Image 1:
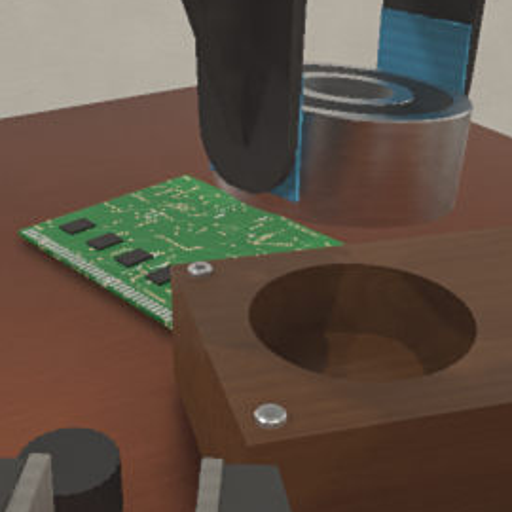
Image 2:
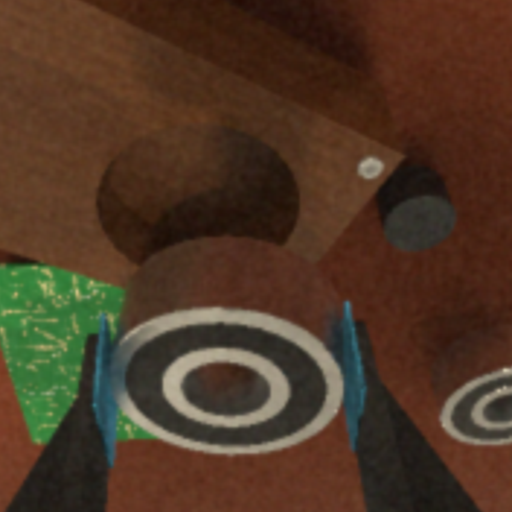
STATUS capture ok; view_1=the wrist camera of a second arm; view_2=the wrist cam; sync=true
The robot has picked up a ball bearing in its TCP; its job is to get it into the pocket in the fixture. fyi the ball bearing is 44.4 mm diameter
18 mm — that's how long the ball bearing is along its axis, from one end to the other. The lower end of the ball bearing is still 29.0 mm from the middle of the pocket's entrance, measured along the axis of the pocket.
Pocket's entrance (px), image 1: (361, 316)
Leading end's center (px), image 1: (333, 183)
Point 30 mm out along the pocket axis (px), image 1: (372, 177)
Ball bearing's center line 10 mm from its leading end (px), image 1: (340, 131)
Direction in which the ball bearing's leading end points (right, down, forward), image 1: [-0.09, 0.92, 0.39]
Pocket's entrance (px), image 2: (199, 209)
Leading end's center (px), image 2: (232, 318)
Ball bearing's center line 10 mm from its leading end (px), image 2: (228, 356)
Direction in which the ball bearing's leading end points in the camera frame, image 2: [0.04, -0.73, 0.69]
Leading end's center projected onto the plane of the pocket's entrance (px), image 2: (227, 223)
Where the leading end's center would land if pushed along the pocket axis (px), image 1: (324, 318)
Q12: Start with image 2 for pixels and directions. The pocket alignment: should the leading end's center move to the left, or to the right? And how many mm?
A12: Left, 6.1 mm
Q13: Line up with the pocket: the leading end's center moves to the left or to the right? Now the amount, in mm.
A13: Left, 6.1 mm
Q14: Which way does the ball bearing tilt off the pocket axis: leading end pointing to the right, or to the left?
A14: Right
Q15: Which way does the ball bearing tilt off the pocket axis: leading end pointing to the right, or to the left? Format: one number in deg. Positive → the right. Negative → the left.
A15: 6
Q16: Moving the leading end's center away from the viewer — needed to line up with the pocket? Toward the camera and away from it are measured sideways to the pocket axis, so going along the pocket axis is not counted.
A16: No
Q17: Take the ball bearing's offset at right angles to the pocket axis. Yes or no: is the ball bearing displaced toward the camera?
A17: No
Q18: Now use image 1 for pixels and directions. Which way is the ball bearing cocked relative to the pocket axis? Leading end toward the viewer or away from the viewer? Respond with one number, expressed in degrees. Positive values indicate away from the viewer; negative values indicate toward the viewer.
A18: -5
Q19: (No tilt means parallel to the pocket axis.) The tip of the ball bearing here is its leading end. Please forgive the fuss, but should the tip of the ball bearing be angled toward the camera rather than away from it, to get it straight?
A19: No
